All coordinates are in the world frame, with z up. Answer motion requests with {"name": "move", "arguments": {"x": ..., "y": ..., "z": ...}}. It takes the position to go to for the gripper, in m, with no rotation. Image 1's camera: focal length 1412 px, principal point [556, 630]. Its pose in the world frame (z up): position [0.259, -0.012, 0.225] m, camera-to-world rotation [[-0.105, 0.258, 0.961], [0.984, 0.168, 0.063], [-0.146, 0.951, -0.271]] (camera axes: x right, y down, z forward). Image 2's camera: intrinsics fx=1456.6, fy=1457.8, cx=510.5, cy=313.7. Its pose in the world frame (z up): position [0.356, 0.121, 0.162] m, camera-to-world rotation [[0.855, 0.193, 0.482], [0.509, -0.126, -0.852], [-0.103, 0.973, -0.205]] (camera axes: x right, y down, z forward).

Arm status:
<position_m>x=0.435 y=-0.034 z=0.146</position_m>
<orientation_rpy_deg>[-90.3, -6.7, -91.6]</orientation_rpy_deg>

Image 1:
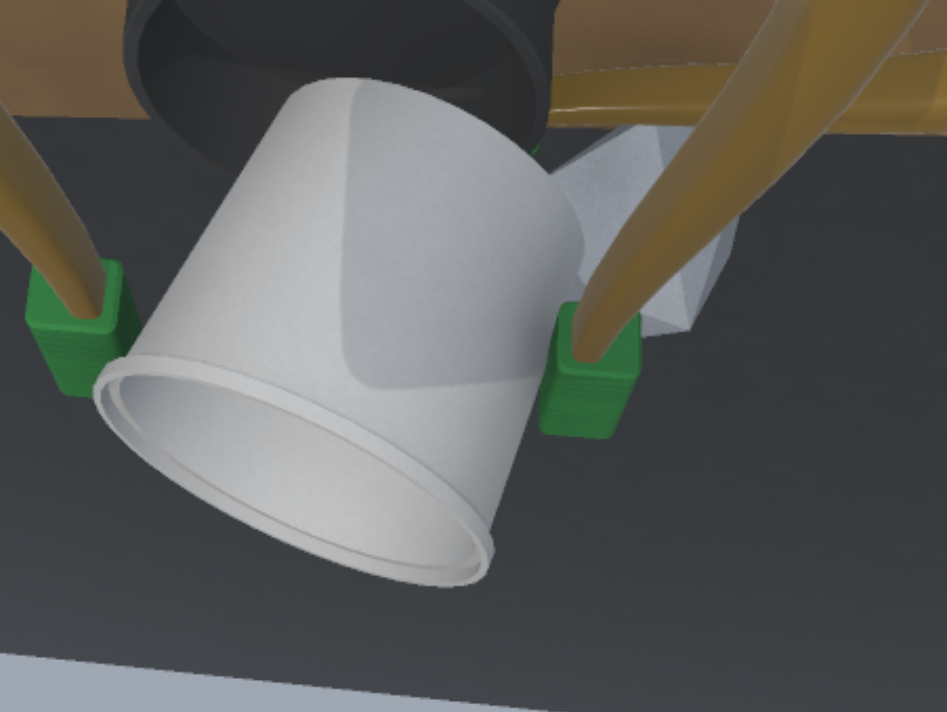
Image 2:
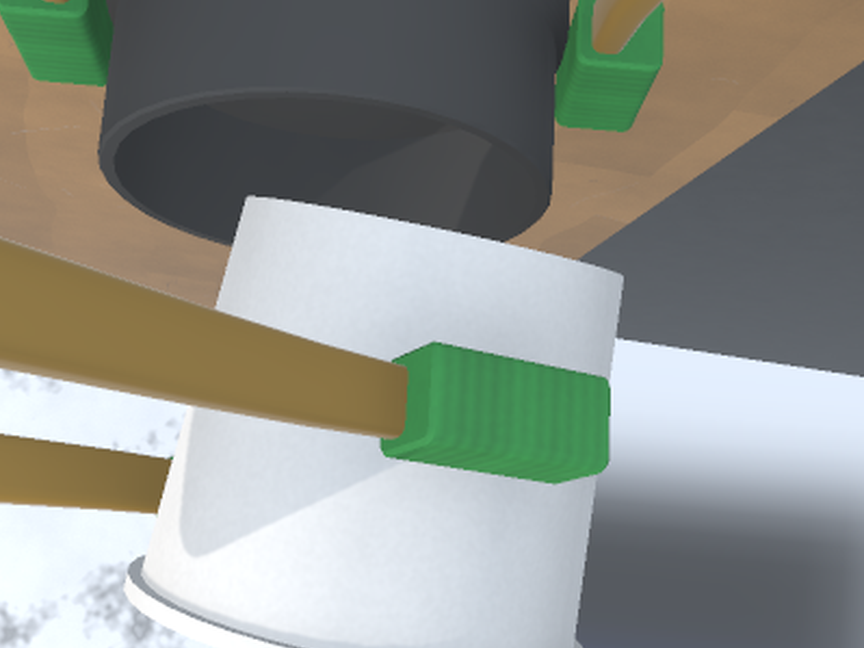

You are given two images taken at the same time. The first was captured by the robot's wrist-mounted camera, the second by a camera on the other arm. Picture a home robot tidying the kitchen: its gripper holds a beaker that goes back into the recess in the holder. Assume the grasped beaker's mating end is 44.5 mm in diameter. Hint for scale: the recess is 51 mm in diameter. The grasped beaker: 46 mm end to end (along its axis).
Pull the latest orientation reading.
[-90.3, -6.7, -91.6]
